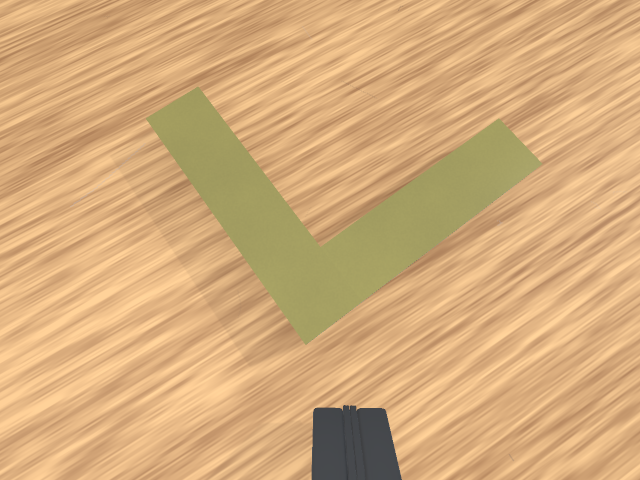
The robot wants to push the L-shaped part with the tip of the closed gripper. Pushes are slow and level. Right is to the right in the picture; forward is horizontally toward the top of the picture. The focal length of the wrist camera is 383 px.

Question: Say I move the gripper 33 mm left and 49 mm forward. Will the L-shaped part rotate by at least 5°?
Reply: Yes

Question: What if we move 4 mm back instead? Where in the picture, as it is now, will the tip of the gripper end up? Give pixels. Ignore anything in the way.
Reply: [349, 433]

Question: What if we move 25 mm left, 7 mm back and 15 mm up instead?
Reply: [265, 454]
